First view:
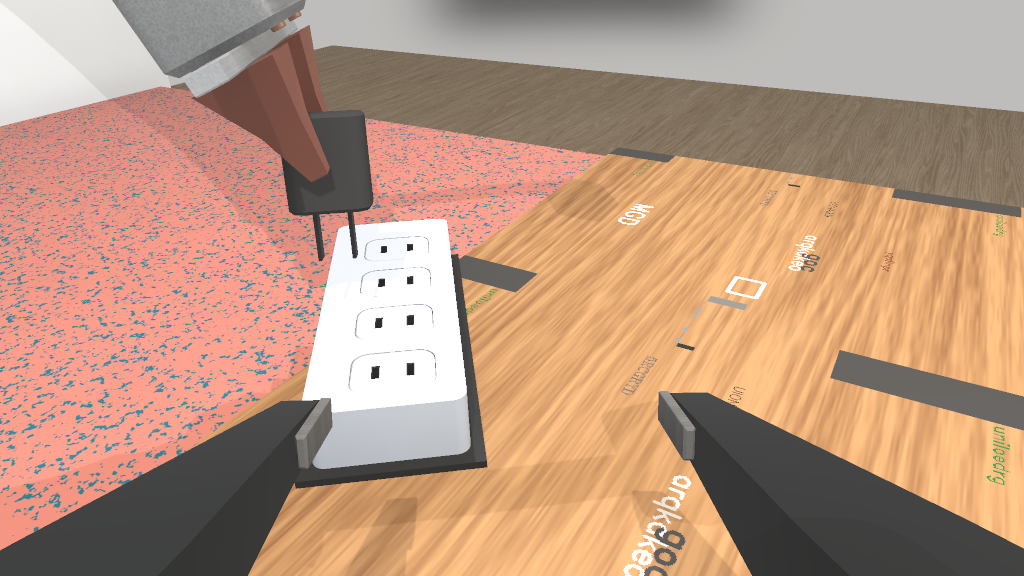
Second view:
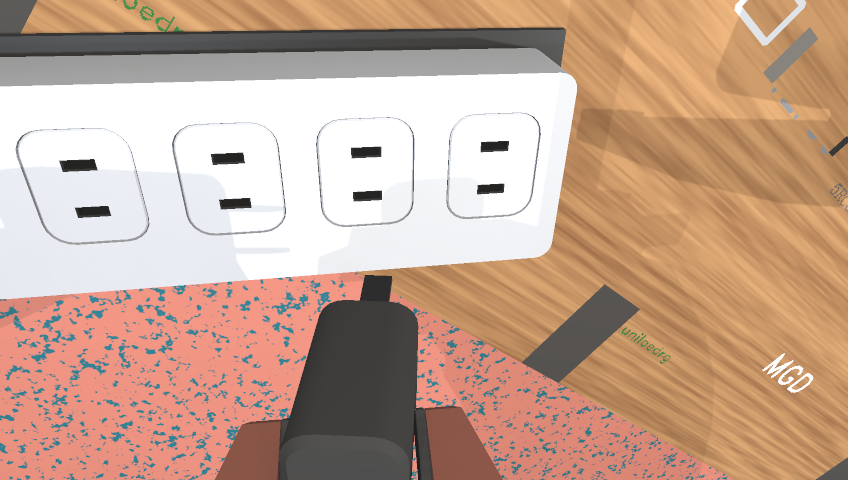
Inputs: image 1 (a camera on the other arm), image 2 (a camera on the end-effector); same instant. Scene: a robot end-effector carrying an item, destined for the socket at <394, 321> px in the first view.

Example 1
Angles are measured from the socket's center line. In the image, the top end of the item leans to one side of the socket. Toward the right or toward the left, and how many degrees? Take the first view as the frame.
Toward the right, 2°

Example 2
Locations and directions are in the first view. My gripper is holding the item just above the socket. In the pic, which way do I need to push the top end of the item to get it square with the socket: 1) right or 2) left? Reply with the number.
2

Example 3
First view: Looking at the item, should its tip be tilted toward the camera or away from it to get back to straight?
away

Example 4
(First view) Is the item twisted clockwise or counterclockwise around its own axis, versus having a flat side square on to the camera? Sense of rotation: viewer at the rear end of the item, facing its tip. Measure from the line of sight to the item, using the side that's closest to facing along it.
clockwise
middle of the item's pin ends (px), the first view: [338, 258]
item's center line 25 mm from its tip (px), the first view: [330, 193]
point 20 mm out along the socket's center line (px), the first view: [389, 278]
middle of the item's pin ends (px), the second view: [379, 299]
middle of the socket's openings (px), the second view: [366, 174]
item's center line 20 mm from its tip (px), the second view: [369, 357]
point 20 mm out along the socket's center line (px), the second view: [374, 211]
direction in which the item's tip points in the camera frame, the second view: [0.03, -0.53, 0.85]
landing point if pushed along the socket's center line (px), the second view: [367, 232]
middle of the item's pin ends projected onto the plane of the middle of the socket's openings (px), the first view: [349, 325]

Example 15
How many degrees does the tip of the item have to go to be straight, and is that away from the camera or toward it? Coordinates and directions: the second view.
2°, toward the camera

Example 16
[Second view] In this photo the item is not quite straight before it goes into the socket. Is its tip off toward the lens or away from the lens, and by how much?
Away from the lens, 2°
